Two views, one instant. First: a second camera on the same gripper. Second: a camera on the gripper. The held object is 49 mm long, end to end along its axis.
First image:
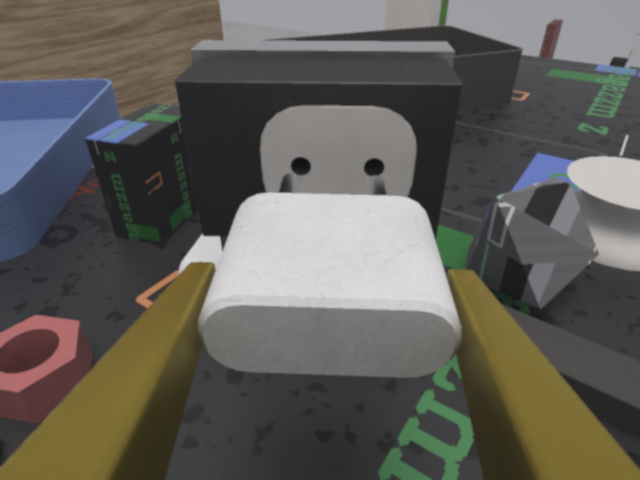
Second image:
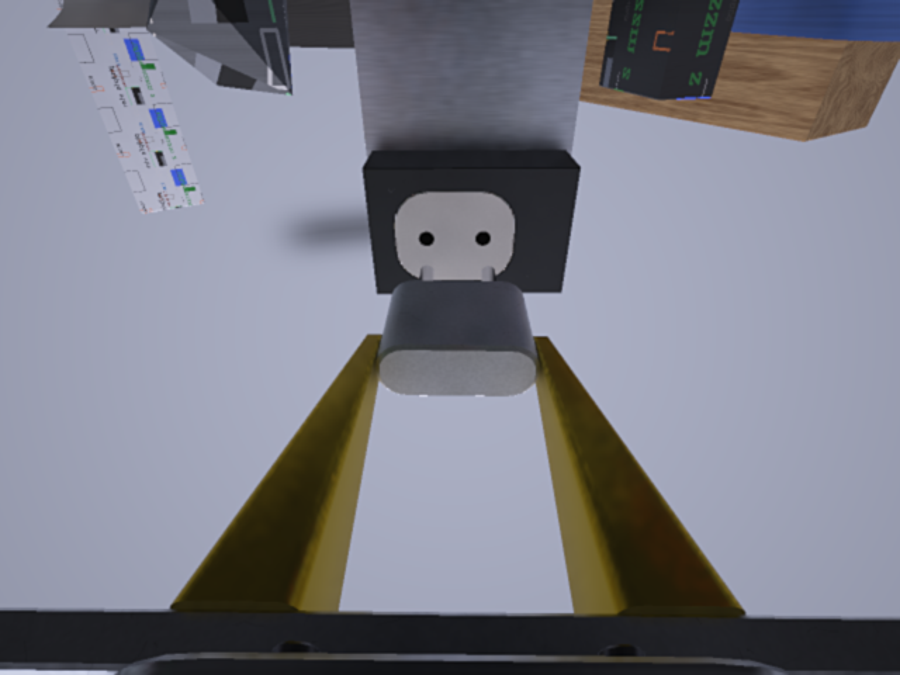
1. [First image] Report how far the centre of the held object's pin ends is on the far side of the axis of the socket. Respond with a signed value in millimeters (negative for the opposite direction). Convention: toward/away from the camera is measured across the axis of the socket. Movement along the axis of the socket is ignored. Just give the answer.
-3.9
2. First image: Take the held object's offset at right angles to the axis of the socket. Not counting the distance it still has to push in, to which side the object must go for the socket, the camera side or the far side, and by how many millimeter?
To the far side, 3.9 mm.
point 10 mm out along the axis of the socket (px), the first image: [336, 185]
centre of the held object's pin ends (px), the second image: [457, 271]
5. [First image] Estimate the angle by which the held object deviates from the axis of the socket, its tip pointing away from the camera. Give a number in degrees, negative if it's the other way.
+0.6
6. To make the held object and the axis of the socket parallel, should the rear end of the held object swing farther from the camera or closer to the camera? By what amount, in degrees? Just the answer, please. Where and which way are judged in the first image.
0.6 degrees farther
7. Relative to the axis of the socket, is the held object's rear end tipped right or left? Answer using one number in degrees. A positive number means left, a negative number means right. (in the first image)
-0.8
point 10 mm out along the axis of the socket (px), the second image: [455, 251]
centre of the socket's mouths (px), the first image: [337, 166]
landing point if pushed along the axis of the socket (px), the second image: [457, 249]
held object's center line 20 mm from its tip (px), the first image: [331, 230]
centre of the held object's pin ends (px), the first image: [333, 182]
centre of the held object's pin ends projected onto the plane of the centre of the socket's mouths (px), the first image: [334, 152]
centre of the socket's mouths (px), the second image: [454, 238]
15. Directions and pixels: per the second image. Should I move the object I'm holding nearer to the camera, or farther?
I should move it nearer.
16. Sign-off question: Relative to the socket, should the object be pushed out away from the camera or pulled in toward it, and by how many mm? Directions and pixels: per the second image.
In toward the camera, 3.9 mm
